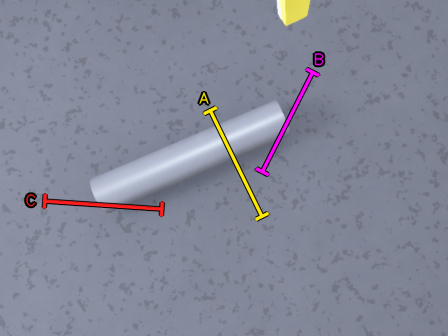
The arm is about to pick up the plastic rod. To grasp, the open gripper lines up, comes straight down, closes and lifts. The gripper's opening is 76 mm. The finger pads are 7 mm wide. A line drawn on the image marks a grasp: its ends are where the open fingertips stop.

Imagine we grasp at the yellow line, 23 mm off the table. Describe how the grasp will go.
A finger catches its edge, and pushes it aside.
